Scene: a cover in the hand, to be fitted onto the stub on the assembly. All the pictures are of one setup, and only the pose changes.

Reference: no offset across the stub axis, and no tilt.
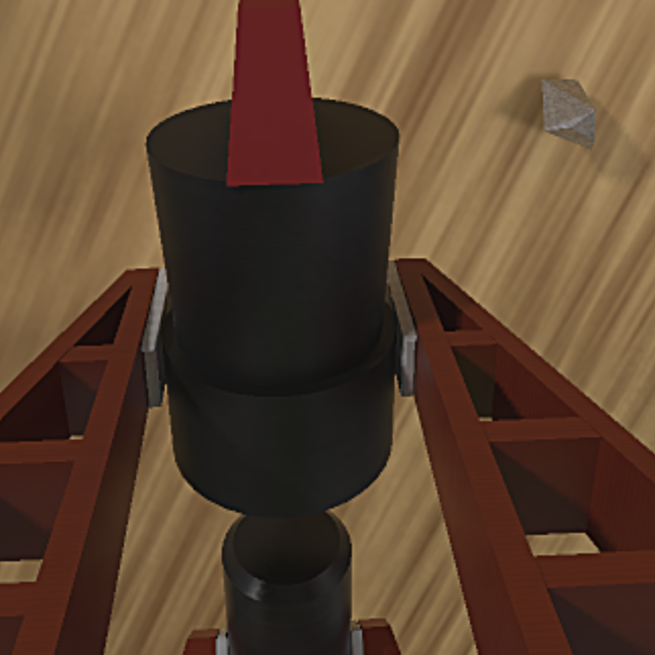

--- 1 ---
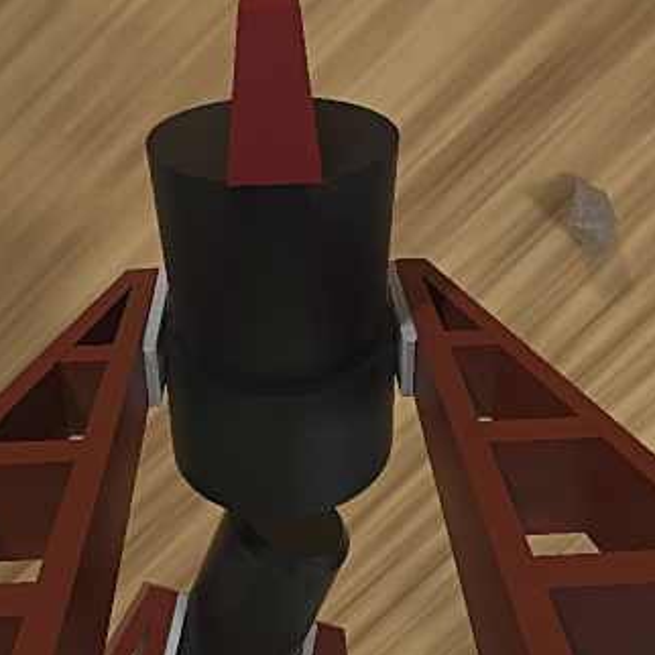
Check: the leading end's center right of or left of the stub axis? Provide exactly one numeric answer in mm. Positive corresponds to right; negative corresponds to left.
-6.6

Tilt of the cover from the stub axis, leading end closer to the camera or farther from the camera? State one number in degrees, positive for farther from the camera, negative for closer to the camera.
9.5

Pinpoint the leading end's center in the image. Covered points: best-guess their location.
(283, 434)

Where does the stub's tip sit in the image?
(293, 513)

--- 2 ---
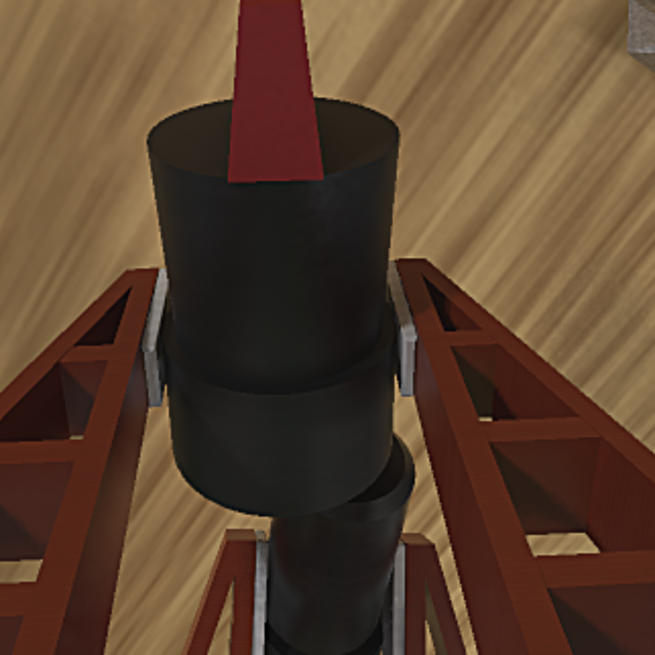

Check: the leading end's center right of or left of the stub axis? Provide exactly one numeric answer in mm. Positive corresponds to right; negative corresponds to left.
-10.6

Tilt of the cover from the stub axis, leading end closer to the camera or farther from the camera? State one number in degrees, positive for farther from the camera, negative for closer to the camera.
-7.2

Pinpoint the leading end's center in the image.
(282, 434)

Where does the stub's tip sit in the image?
(349, 454)

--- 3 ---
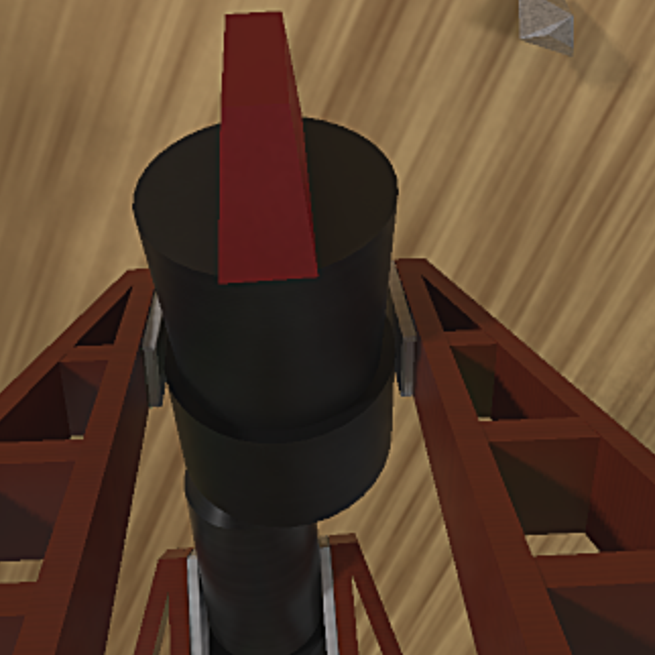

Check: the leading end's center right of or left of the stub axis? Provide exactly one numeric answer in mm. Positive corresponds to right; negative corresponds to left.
6.8

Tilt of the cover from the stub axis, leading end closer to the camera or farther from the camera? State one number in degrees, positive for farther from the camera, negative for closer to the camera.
7.6

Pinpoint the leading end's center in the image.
(286, 429)

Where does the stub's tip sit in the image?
(247, 465)

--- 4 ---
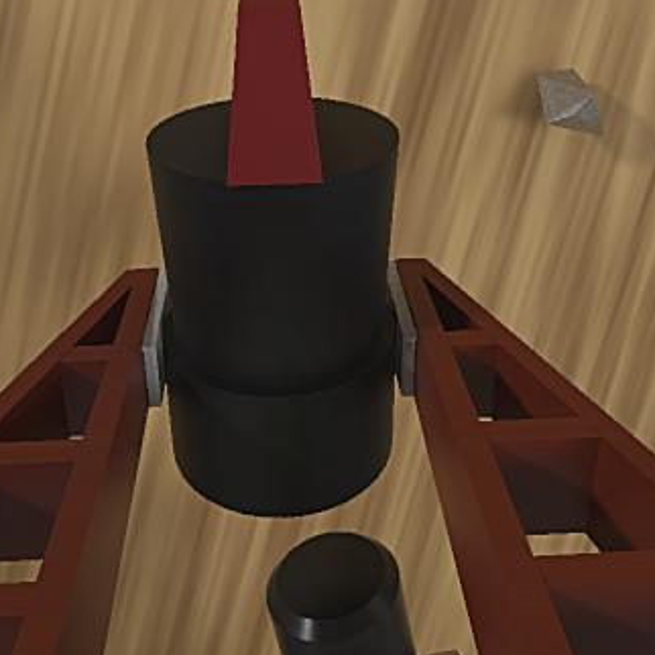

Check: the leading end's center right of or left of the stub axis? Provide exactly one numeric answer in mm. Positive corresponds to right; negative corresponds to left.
-2.0

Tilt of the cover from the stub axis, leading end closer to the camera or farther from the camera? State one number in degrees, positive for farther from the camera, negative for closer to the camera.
6.2

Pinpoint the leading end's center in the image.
(283, 434)

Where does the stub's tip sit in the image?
(330, 573)

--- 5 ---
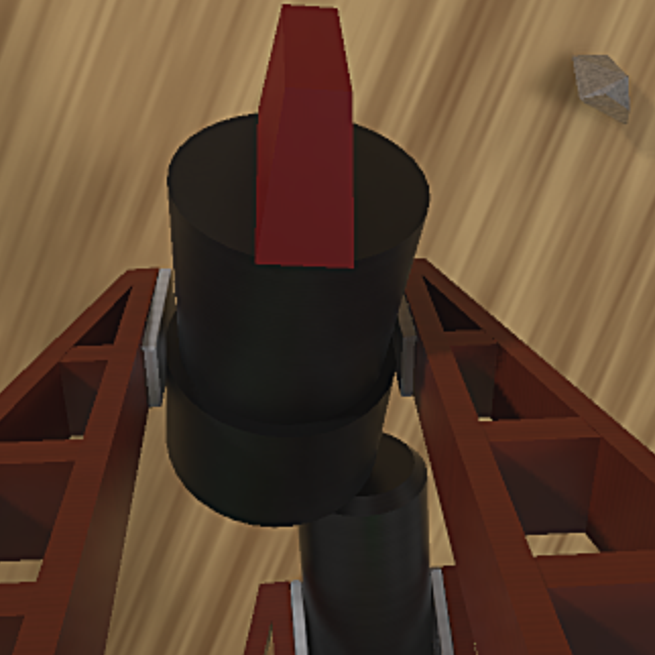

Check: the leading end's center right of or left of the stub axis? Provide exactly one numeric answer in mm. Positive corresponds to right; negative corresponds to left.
-13.4

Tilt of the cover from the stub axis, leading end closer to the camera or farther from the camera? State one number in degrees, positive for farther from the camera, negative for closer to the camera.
19.4

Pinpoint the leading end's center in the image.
(272, 431)

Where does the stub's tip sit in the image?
(359, 460)
